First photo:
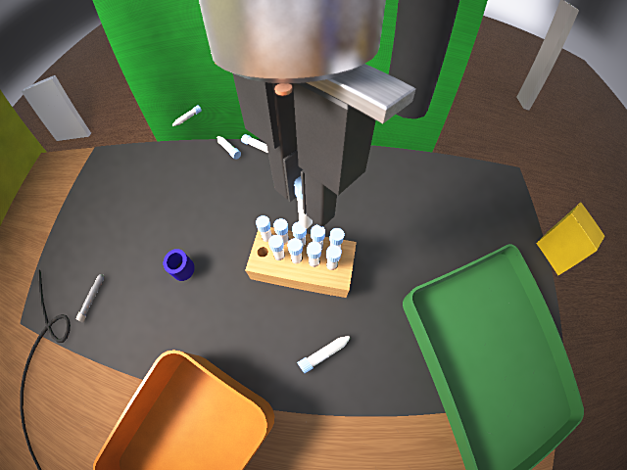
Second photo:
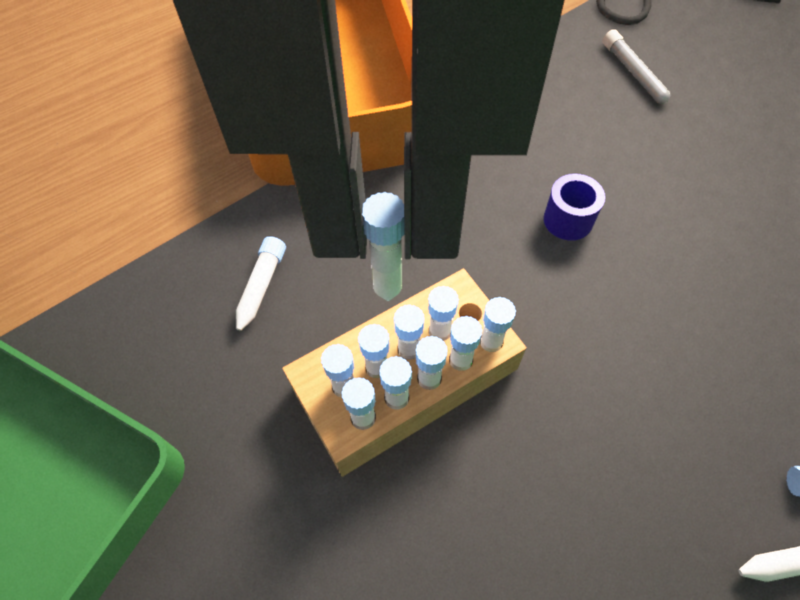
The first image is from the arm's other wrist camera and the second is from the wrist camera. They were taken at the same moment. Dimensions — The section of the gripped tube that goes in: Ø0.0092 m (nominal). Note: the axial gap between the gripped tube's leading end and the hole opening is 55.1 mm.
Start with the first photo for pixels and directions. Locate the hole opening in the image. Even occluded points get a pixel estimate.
[262, 252]
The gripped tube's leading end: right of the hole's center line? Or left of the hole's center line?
Right
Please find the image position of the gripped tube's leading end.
[306, 227]
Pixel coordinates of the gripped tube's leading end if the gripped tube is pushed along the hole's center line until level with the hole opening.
[307, 258]
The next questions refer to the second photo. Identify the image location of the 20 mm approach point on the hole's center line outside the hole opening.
[474, 290]
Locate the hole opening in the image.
[470, 313]
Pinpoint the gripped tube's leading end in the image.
[388, 297]
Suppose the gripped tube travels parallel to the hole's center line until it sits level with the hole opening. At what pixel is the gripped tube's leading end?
[392, 362]
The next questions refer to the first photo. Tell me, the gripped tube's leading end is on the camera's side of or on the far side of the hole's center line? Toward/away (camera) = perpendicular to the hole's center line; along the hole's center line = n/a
Camera's side
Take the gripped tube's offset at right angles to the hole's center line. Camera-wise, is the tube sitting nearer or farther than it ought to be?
nearer
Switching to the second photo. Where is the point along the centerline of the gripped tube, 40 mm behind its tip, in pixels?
[384, 229]
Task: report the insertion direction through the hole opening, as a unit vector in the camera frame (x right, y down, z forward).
[0.01, 0.49, 0.87]
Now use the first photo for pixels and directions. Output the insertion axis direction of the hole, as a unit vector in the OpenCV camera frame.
[0.01, 0.49, 0.87]
